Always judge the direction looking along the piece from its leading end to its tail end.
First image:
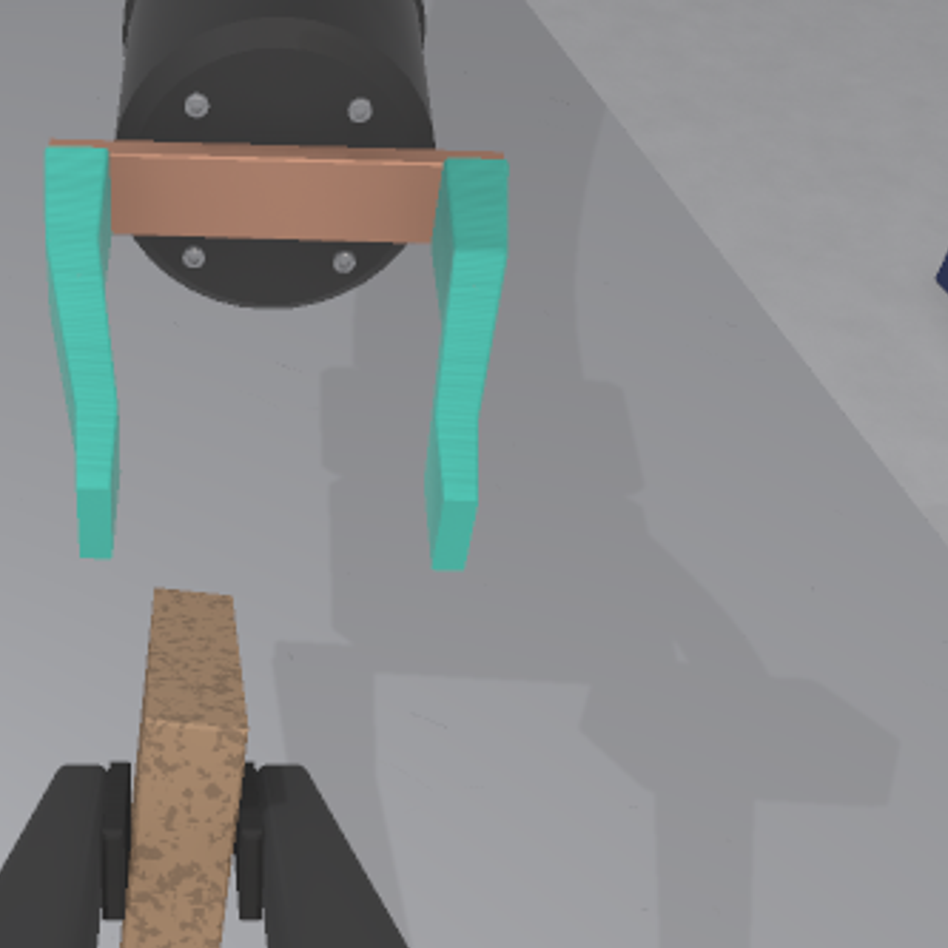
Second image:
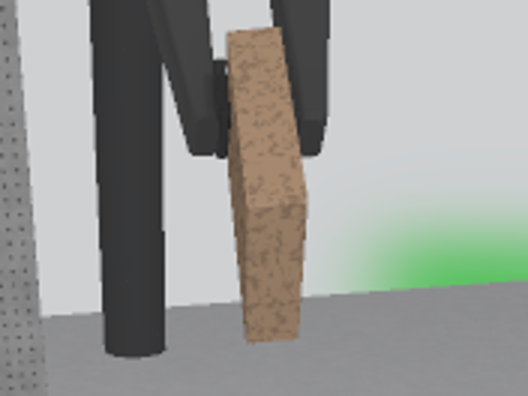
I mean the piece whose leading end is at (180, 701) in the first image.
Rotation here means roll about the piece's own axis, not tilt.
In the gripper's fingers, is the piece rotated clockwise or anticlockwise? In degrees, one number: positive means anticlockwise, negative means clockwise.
6.2
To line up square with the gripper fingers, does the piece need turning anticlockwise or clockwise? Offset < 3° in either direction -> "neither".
clockwise
